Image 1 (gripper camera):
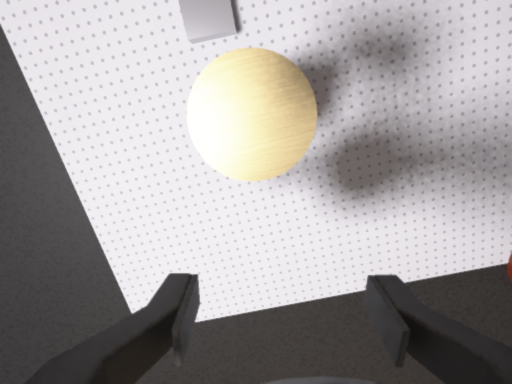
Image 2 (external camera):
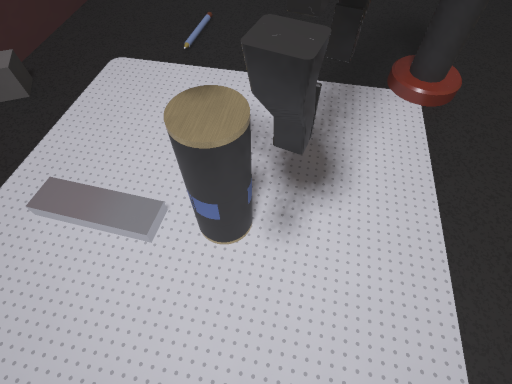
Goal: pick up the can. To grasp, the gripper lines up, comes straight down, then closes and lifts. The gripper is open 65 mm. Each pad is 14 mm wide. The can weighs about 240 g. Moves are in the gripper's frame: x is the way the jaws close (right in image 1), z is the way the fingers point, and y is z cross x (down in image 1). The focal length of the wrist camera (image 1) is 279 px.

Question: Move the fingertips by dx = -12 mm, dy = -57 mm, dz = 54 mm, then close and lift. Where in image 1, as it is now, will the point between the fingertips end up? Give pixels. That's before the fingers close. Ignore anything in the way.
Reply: [252, 128]

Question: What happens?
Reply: It's held firmly, and lifts cleanly.

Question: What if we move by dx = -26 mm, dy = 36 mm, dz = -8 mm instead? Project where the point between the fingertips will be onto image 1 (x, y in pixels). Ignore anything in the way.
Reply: [216, 376]

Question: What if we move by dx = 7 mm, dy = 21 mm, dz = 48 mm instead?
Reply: [286, 266]

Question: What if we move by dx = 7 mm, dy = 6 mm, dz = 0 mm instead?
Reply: [298, 301]
